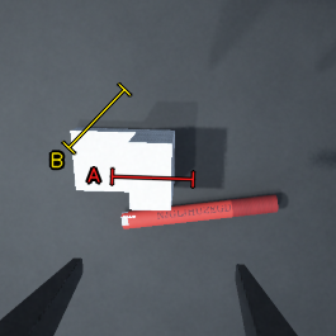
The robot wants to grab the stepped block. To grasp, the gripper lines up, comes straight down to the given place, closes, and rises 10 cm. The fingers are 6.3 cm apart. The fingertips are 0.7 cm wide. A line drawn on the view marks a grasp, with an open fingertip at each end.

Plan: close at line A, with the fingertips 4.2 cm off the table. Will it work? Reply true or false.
true
